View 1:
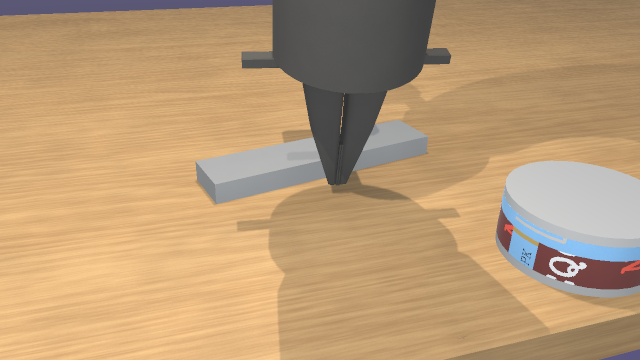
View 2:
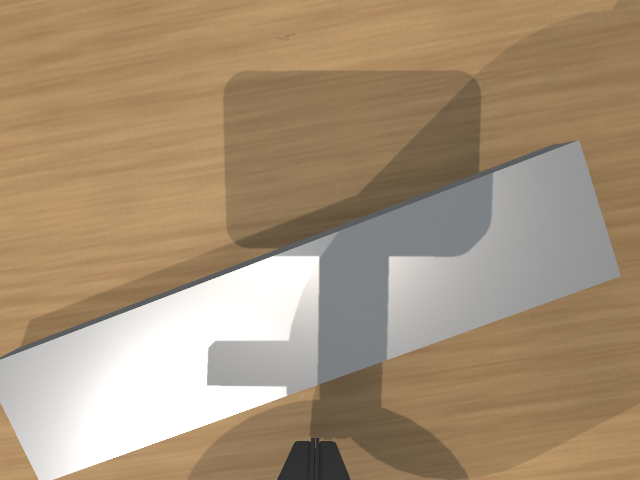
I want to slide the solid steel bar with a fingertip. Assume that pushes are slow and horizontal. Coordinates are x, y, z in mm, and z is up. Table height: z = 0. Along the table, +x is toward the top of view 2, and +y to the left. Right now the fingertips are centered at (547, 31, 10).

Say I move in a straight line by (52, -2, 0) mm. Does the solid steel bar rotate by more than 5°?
Yes
